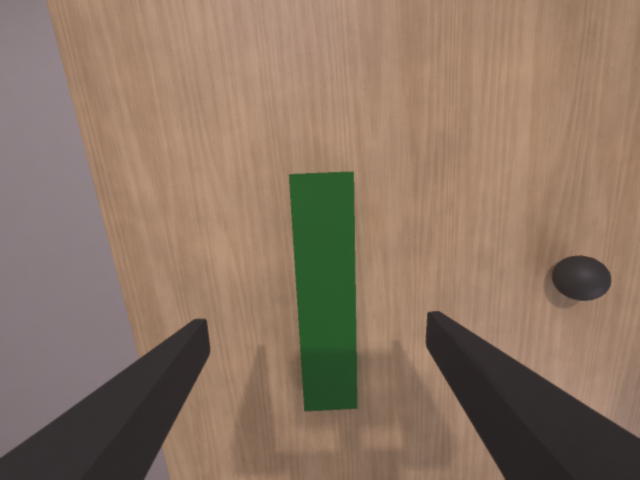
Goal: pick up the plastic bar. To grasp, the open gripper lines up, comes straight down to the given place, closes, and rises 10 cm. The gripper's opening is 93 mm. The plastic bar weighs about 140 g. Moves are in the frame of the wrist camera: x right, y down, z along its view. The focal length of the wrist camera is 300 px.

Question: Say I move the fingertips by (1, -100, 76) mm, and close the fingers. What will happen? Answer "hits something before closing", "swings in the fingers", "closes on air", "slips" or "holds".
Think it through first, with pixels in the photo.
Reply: Open fingertips: (252, 152) and (389, 149)
Their height above the table: 6 mm
Way in: clear.
Between the pads: nothing. They close 5 mm to the side of it.
Answer: closes on air
